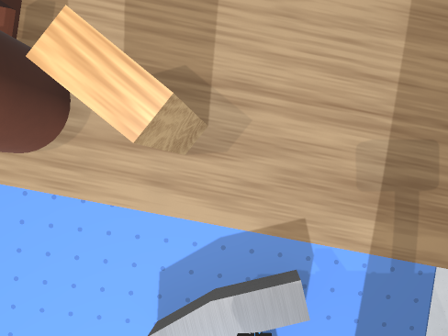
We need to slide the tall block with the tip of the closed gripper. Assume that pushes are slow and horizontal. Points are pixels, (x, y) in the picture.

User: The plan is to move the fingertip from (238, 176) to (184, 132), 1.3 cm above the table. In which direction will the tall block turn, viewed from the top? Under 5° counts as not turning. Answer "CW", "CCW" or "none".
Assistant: none
